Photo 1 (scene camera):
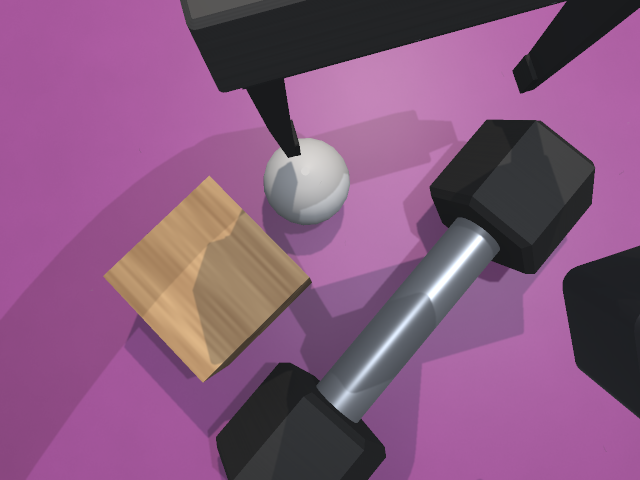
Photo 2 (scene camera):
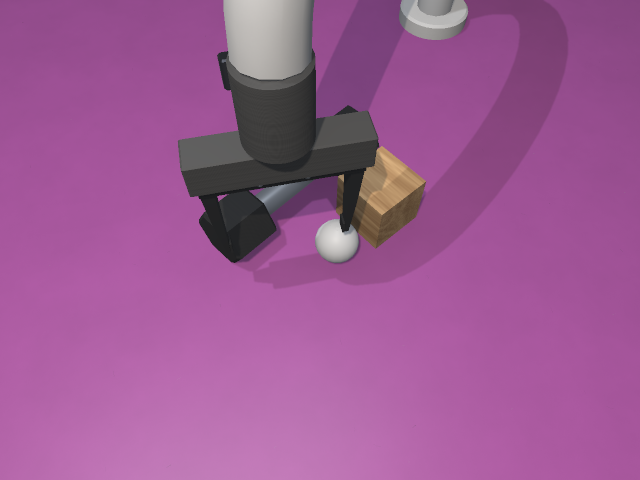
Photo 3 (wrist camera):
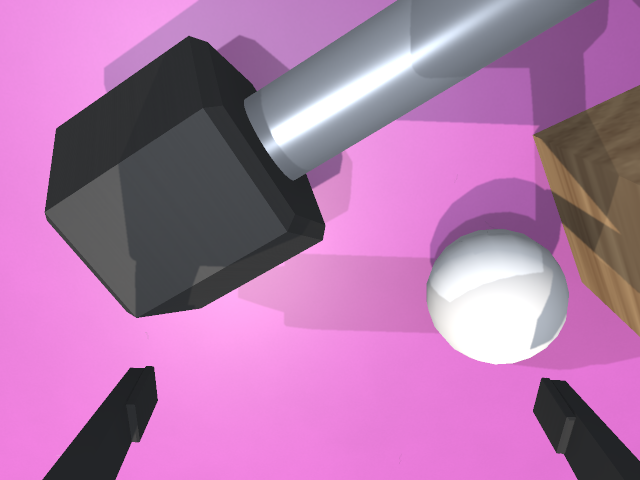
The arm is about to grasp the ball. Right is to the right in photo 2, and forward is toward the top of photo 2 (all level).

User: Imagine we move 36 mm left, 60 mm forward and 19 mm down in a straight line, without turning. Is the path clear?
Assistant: No.
